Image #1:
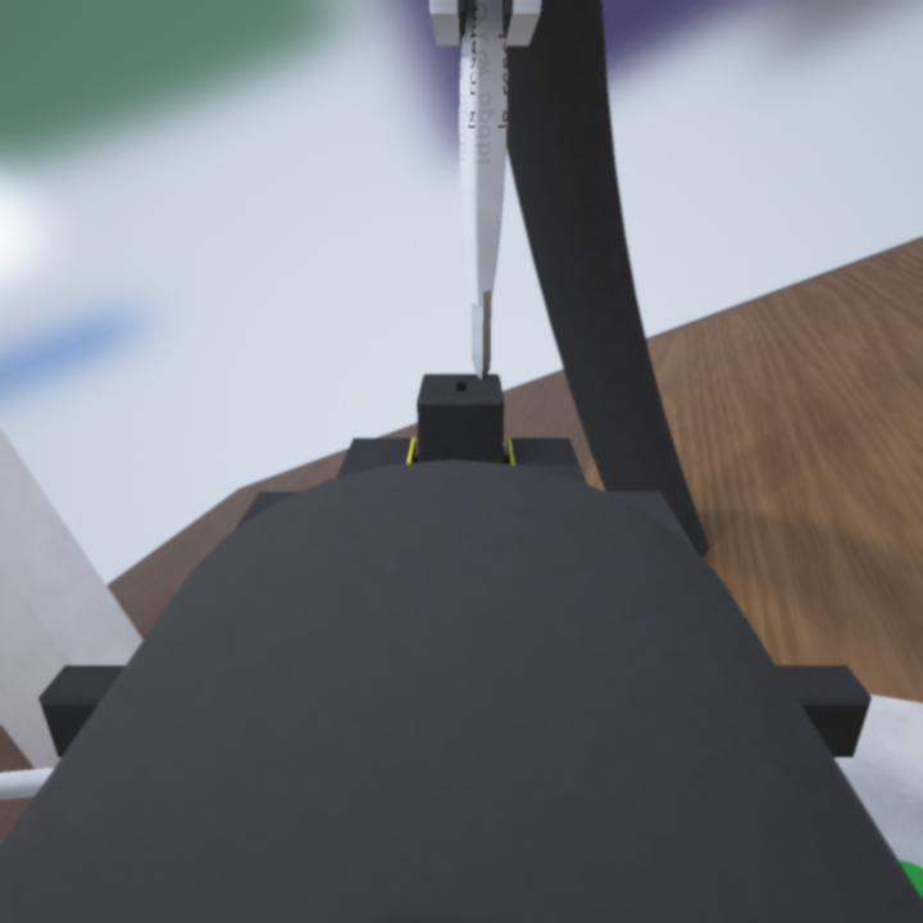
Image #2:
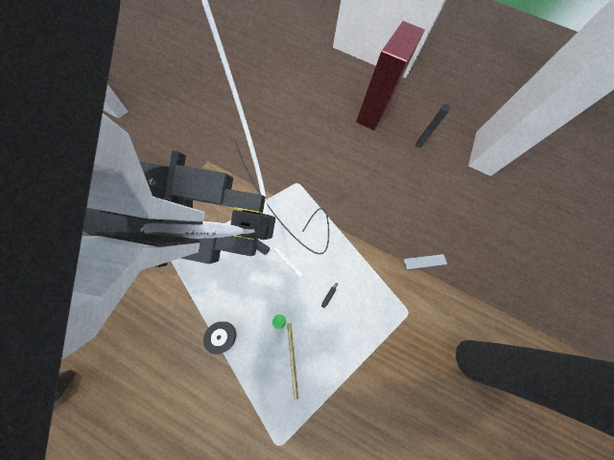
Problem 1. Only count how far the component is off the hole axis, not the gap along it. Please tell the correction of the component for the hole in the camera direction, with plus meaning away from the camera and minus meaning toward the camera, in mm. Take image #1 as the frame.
-5.9 mm

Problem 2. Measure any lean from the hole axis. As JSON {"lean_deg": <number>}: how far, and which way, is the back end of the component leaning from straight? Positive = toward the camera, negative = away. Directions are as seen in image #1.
{"lean_deg": 6}

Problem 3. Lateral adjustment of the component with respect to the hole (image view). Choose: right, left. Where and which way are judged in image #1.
Left

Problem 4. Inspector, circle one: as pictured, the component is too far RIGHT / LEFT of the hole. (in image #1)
Right

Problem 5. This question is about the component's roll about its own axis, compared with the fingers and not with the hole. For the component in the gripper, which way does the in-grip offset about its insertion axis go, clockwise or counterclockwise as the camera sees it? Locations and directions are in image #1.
counterclockwise

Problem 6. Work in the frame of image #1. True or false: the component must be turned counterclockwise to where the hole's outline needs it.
False

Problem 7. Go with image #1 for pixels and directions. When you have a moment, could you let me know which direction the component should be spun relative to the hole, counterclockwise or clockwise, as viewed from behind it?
Clockwise
